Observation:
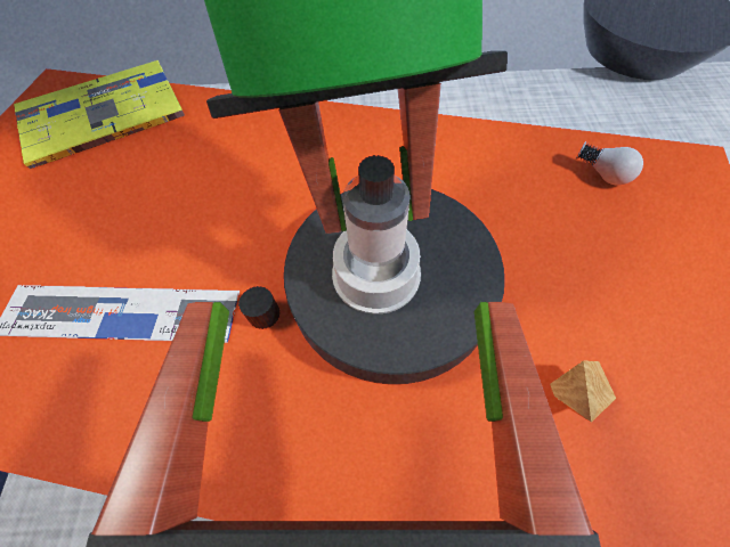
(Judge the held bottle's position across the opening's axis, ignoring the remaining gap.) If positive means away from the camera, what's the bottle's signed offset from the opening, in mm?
-1.0 mm

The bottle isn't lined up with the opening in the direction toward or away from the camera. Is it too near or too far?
Too near
